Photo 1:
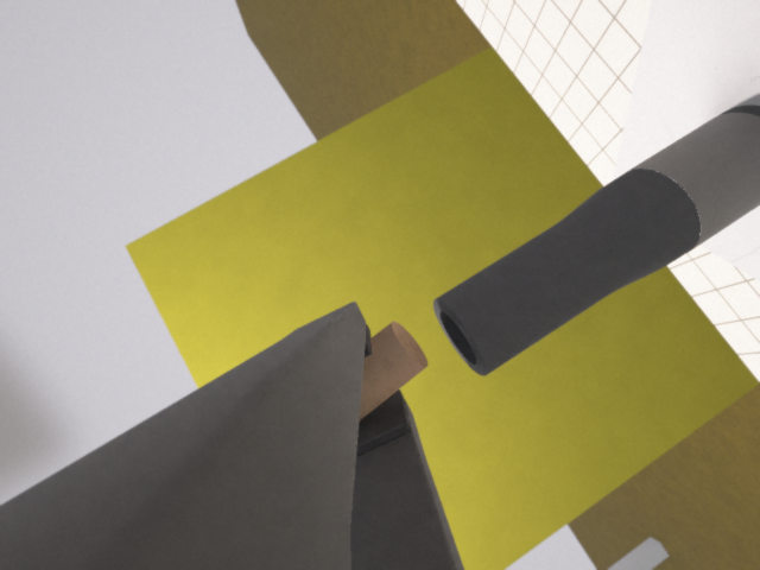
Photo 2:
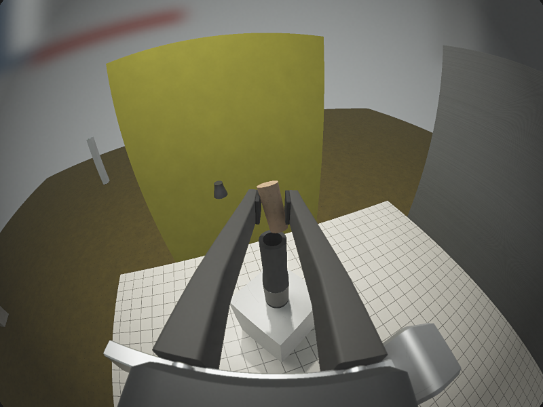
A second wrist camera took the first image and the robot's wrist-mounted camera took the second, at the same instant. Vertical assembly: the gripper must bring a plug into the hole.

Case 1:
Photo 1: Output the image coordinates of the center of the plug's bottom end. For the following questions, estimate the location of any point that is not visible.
(409, 343)
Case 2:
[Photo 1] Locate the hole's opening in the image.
(457, 338)
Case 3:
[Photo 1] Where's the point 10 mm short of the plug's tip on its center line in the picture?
(375, 370)
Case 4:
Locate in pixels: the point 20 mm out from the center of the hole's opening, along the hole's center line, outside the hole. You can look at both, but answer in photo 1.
(380, 387)
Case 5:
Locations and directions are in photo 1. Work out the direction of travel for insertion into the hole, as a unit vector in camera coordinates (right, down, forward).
[0.85, -0.51, 0.12]
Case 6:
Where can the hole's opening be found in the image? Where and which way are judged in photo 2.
(272, 238)
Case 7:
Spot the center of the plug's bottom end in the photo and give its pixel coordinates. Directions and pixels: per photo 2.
(279, 228)
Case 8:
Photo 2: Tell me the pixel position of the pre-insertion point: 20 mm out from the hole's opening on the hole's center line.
(271, 216)
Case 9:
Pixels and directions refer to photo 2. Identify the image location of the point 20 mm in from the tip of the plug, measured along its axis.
(271, 200)
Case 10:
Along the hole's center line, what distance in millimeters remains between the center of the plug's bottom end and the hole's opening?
9.8 mm
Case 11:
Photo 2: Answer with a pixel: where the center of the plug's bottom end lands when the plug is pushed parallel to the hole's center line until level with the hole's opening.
(279, 239)
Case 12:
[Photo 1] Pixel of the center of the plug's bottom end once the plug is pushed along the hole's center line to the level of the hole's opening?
(447, 319)
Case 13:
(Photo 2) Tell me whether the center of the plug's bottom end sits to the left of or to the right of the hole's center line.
Right
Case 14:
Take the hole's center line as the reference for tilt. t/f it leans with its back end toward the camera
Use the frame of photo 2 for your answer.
false
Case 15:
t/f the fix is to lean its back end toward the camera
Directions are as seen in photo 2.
true
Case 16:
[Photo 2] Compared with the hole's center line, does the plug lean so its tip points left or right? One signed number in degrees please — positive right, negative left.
+11
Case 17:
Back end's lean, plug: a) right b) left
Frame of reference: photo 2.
b
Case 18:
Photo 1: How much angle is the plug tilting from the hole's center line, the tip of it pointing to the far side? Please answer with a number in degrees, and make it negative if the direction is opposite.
-21
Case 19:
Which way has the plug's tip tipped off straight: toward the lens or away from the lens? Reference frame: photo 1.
Toward the lens, by 21°.
